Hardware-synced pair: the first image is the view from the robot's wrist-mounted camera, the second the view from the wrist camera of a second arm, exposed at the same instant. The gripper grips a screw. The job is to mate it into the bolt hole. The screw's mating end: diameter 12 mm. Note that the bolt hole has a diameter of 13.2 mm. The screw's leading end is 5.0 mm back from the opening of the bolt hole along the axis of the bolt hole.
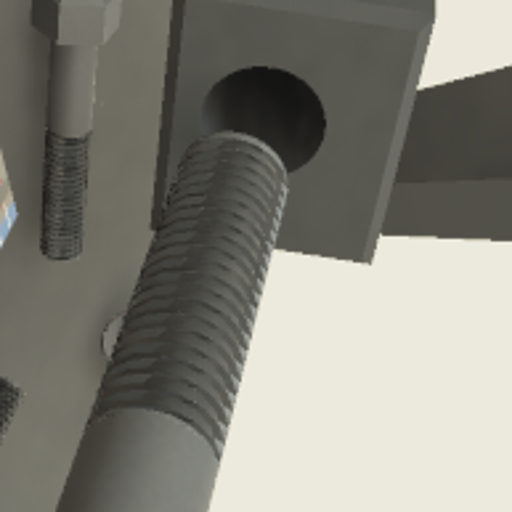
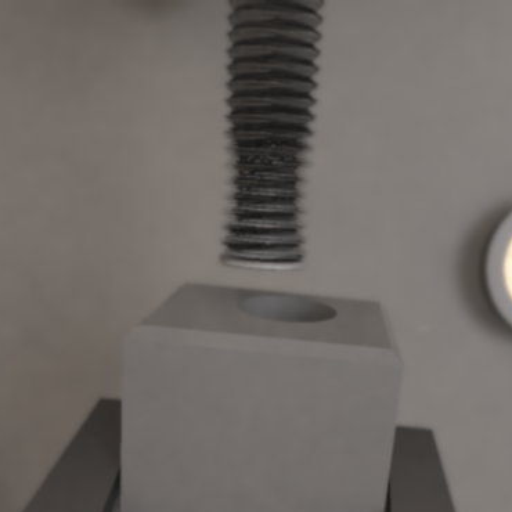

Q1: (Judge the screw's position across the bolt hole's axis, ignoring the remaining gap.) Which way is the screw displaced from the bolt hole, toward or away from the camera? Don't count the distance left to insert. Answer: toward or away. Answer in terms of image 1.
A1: away
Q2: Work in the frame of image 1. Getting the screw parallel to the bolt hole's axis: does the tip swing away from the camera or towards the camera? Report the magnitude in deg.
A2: 2 degrees away
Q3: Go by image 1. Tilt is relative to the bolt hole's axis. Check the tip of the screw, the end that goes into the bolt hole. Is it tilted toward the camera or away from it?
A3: Toward the camera
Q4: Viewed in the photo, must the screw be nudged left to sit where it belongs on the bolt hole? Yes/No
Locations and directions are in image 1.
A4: No
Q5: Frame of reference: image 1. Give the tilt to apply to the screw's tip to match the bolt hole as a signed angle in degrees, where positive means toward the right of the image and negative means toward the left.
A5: -4°
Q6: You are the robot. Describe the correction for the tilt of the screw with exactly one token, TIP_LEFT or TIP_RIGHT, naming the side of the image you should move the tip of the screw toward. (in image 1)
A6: TIP_LEFT
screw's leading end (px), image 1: [233, 177]
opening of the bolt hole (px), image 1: [262, 123]
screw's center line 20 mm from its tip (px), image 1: [196, 300]
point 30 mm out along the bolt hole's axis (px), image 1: [234, 304]
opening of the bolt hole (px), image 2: [287, 308]
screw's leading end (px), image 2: [262, 265]
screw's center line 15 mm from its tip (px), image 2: [268, 148]
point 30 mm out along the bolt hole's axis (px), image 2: [307, 65]
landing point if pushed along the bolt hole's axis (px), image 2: [260, 302]
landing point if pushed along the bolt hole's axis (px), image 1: [238, 151]
